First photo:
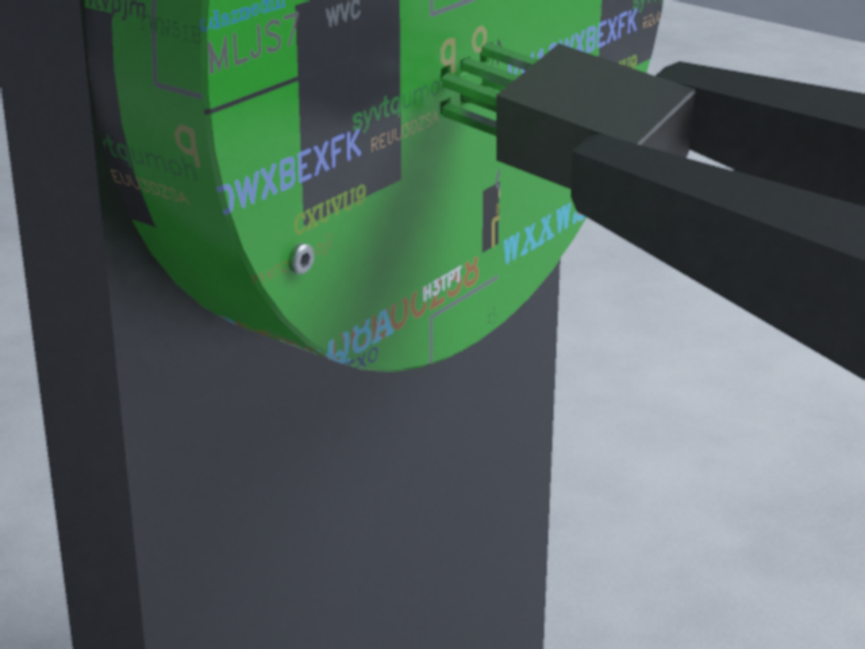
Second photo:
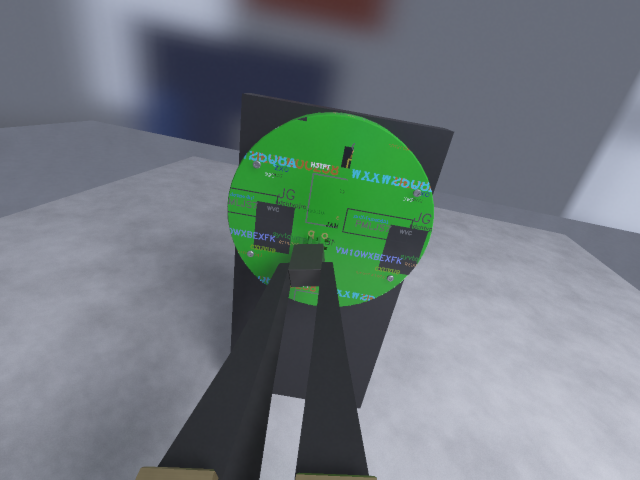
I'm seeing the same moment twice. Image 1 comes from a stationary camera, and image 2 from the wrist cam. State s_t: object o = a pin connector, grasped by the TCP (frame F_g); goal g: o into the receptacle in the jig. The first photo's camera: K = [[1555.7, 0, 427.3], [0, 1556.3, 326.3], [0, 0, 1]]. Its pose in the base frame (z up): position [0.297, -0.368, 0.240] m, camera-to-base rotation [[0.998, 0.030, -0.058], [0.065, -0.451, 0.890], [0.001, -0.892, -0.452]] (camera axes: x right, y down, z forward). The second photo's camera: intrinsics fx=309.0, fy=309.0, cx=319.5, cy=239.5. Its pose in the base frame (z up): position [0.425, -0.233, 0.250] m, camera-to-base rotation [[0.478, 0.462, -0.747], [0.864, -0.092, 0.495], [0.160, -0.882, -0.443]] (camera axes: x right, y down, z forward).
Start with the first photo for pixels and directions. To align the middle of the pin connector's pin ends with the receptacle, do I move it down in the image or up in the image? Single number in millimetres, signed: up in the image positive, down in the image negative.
-0.5

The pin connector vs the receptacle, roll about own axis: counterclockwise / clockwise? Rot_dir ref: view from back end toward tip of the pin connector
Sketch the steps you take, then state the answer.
Across its tip, its midline runs from (464, 59) to (465, 97)
Matched to the receptacle, that would run from (467, 57) to (462, 99)
So it's rolled about 13° counterclockwise
Final answer: Counterclockwise

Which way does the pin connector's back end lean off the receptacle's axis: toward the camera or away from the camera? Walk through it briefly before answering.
Tip at (465, 78)
30 mm back along its center line: (643, 143)
If it were straight, that would be at (643, 119)
The difference has a component of 7.0 px away from the camera
At about 3.26 px/mm, that's 7.0 / 3.26 = 2.1 mm
Its back end leans asin(2.1 / 30) = 4° that way, so its tip points toward the camera
Final answer: Away

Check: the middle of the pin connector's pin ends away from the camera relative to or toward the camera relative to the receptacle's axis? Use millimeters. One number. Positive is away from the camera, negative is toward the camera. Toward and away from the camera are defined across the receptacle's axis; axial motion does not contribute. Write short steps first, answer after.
The first photo: tip at (465, 78), receptacle at (465, 82)
The second photo: tip at (311, 241), receptacle at (317, 243)
Let g be the gap along the axis, d the offset away from the first photo's camera, and s the offset downward in the first photo
s ≈ -0.5 mm
In the first photo it looks -0.2 mm out along the axis: 0.84 g + 0.55 d = -0.2
In the second photo it looks -3.6 mm across the axis (right is positive): 0.93 d - 0.38 s = -3.6
Solving: g = 2.4 mm, d = -4.1 mm
Final answer: -4.1

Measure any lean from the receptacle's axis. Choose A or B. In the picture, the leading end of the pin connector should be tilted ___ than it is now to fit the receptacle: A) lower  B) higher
A
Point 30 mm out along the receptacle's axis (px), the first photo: (640, 122)
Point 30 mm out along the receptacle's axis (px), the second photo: (312, 269)
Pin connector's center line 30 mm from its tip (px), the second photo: (306, 274)
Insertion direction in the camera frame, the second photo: [0.07, -0.44, 0.90]
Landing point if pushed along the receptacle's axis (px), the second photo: (311, 239)
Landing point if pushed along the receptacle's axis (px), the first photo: (451, 75)
